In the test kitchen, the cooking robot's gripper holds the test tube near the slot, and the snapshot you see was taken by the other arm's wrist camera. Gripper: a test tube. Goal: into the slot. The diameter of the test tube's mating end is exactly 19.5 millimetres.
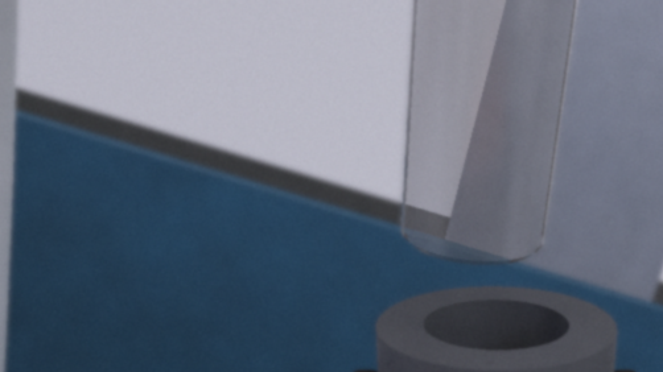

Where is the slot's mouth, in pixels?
[495, 322]
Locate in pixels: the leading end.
[471, 240]
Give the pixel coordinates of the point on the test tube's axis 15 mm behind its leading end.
[482, 129]
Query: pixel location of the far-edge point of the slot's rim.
[495, 299]
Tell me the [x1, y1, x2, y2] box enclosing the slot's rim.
[423, 299, 569, 349]
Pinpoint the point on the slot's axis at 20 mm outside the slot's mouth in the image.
[498, 178]
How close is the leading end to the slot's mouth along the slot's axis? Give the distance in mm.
11.2 mm
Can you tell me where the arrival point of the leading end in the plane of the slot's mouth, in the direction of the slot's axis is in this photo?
[471, 317]
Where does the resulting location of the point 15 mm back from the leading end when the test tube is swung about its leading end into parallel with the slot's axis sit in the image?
[472, 126]
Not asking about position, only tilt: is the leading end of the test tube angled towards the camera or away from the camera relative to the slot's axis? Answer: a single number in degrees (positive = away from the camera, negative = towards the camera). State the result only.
6
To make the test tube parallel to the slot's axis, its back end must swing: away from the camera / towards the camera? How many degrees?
6 deg away
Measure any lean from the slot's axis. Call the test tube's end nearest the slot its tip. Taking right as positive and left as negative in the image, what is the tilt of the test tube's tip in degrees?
-5°
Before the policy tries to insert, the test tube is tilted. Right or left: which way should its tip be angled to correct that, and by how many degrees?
Right, 5 degrees
